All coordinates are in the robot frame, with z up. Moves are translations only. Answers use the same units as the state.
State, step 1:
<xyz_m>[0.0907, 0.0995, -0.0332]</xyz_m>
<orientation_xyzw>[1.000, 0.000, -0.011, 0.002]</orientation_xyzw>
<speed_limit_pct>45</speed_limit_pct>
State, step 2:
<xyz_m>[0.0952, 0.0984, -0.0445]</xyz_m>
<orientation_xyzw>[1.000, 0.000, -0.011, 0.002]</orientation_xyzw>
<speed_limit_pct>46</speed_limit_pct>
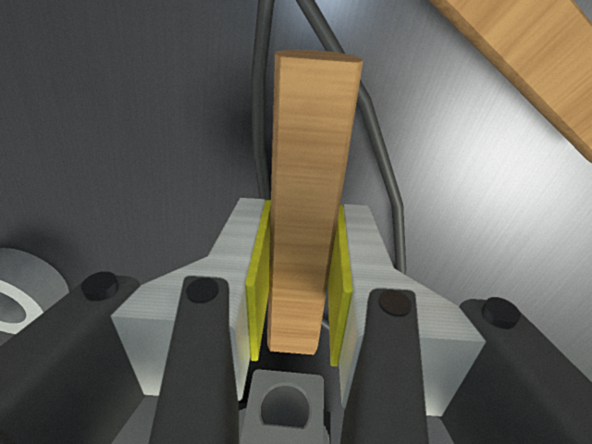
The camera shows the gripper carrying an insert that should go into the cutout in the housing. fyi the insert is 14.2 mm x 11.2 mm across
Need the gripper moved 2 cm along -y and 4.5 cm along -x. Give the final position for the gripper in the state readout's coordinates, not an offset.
[0.0502, 0.0784, -0.0445]
